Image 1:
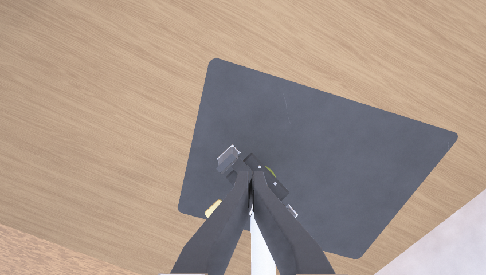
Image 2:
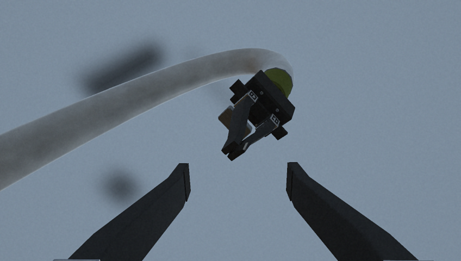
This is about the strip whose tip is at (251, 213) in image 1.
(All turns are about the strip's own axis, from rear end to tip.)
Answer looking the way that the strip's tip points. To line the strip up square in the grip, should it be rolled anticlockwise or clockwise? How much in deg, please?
Anticlockwise, 15.1 degrees

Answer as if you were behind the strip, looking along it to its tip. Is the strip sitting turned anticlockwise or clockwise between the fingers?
Clockwise

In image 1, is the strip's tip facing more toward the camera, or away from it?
Away

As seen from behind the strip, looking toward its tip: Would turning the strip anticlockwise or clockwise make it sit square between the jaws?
Anticlockwise

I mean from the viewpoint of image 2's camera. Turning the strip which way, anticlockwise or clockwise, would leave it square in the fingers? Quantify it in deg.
Clockwise, 15.1 degrees
